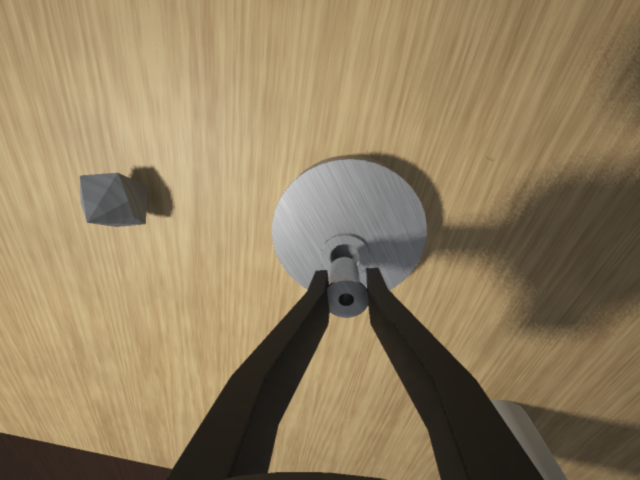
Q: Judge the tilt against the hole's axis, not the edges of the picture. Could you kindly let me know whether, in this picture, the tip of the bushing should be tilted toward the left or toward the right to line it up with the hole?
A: The tip should be tilted toward the right.
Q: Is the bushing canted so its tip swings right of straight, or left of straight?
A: Left
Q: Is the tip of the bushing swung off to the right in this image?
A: No.
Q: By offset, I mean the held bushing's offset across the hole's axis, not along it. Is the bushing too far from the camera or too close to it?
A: Too close to the camera, by 2.6 mm.
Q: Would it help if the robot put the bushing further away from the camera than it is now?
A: Yes
